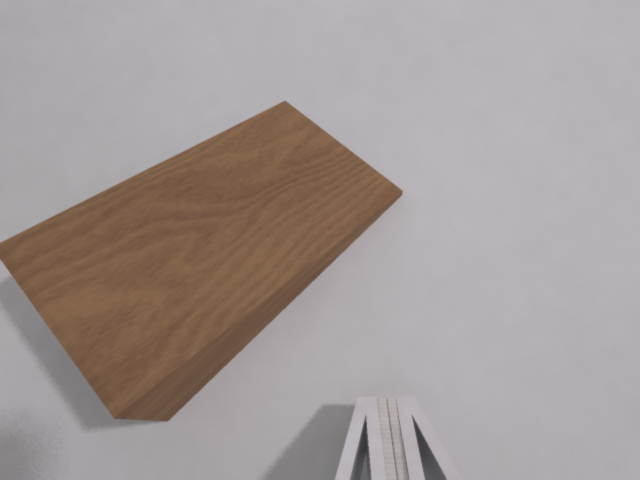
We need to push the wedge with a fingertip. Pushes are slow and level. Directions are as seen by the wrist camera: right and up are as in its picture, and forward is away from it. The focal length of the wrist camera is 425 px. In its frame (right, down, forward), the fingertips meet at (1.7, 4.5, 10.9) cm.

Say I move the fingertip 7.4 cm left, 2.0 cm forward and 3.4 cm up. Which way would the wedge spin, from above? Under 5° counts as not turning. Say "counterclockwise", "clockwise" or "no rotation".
clockwise

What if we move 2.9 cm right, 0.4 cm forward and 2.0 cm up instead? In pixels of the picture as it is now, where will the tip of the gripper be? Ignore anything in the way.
(491, 333)
